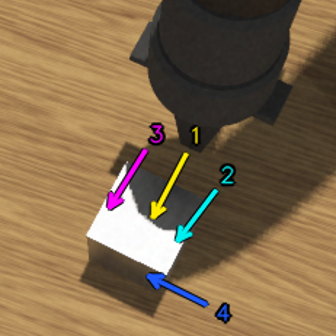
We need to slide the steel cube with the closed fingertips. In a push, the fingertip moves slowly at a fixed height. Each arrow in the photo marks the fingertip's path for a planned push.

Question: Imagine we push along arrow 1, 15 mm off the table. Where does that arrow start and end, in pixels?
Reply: From [185, 154] to [153, 216]

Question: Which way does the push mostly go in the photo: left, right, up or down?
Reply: down

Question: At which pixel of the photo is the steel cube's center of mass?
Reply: [144, 230]

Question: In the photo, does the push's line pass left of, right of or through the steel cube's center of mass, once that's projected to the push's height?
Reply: Through it

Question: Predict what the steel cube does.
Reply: It slides along with almost no turn.
